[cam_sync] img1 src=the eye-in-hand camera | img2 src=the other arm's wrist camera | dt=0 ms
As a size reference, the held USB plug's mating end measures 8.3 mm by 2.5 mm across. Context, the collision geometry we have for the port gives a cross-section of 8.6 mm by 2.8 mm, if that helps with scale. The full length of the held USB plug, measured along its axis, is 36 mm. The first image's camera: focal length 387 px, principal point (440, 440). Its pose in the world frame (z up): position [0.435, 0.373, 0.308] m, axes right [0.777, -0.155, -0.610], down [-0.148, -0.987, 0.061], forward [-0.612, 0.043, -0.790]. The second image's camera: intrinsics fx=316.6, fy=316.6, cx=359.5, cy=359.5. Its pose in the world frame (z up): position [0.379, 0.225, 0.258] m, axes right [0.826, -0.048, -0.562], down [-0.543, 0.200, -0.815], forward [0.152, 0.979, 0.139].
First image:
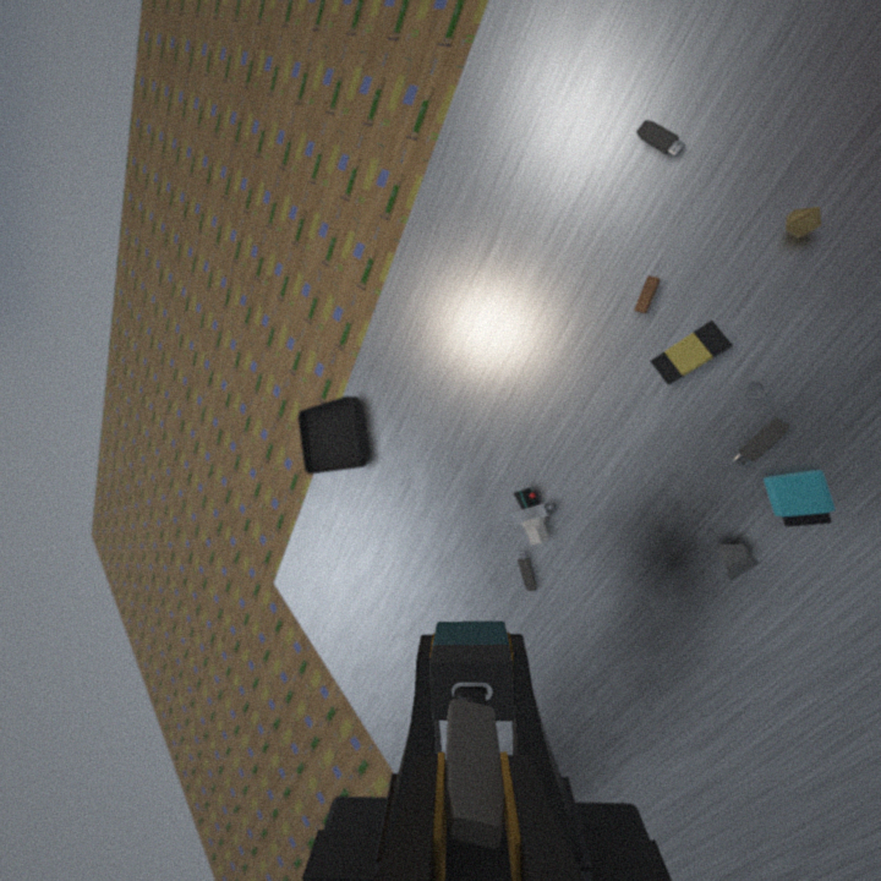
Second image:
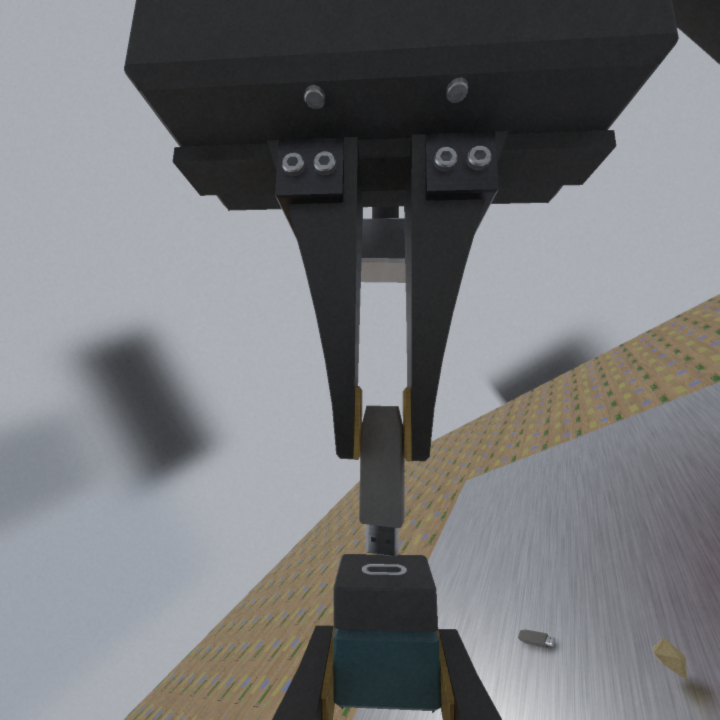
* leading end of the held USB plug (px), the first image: (469, 693)
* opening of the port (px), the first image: (472, 691)
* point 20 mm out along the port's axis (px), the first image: (472, 752)
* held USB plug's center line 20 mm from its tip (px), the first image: (472, 755)
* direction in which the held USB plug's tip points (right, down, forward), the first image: [0.05, 0.00, 1.00]
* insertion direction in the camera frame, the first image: [0.07, -0.02, 1.00]
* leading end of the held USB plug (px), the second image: (381, 553)
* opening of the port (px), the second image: (384, 569)
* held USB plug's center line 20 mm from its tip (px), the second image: (382, 468)
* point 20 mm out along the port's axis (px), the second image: (382, 482)
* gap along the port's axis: 0.0030 m
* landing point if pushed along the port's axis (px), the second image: (382, 566)
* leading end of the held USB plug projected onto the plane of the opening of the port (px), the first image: (469, 686)
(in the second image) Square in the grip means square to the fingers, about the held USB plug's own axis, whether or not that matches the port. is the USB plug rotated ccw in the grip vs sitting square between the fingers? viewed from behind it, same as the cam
no
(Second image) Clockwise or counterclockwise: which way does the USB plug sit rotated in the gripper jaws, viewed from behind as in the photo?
Clockwise
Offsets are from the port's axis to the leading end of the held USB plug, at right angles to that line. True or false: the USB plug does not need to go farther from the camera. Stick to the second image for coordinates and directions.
True
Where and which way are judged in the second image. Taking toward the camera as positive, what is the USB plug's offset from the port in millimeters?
-1.5 mm
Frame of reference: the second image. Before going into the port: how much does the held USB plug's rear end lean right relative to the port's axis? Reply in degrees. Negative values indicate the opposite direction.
2
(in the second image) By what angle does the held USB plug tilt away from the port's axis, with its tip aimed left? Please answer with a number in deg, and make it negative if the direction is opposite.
2
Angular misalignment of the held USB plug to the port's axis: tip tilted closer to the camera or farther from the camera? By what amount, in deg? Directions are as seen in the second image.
1 deg closer
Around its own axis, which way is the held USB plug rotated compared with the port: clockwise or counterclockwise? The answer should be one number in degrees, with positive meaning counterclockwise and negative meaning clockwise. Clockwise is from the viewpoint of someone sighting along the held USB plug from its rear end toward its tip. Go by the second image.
-13
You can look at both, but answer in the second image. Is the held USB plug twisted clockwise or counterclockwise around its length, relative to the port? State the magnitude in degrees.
13 deg clockwise
